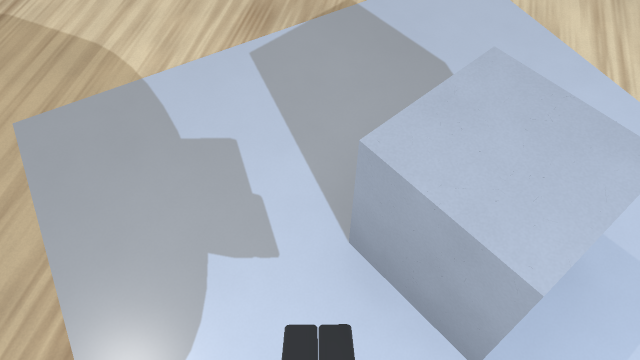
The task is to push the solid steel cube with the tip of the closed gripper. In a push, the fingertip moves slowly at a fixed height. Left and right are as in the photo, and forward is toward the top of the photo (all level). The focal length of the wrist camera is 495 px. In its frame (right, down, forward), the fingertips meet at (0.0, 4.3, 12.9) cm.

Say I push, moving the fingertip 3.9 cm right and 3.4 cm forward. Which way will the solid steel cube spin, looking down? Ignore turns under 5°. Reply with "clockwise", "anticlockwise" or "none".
none
